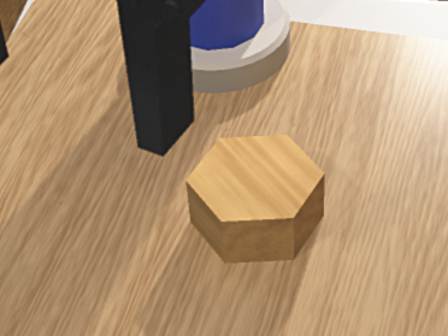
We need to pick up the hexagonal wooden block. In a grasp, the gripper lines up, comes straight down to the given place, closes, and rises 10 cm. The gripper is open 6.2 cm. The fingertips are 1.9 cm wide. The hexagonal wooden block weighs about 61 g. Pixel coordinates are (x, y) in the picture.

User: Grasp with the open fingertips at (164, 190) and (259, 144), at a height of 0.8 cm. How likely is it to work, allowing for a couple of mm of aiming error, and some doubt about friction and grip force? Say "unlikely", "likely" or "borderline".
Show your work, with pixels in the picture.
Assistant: Way in: clear.
The fingers overlap it by 2.3 cm from their tips.
They only catch its edge, so the first finger pushes it aside.
Answer: unlikely
